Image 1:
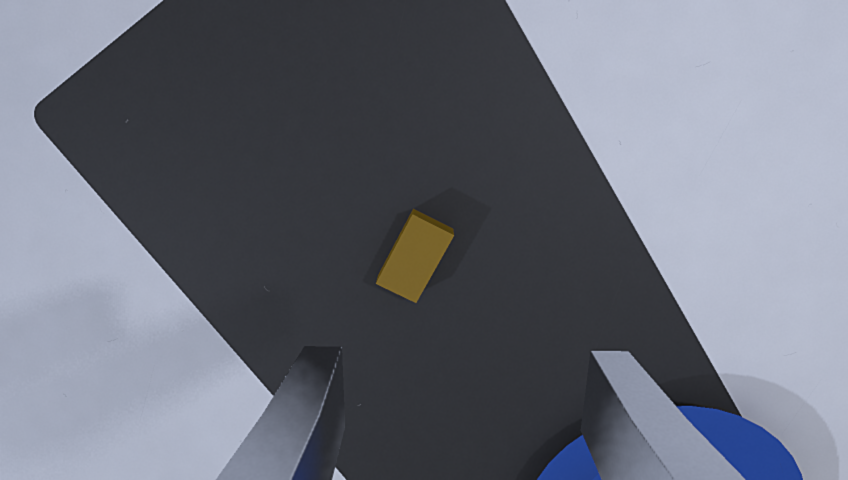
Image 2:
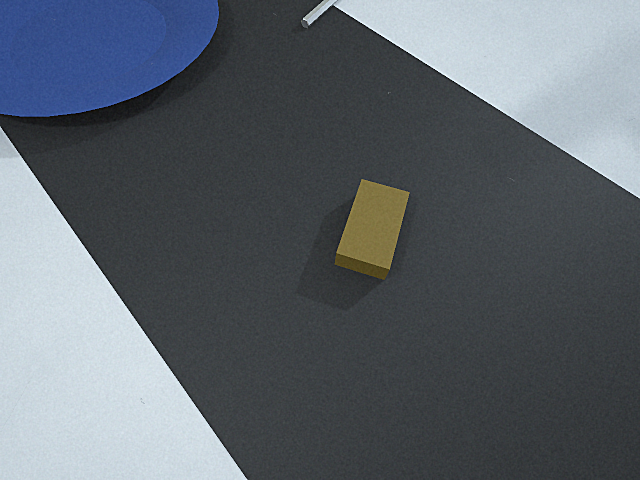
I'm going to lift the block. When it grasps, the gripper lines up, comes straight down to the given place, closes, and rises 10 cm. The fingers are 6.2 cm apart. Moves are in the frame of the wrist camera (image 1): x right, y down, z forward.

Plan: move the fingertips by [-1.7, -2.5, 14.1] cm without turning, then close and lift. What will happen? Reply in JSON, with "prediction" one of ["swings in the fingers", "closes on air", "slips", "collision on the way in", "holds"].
{"prediction": "closes on air"}
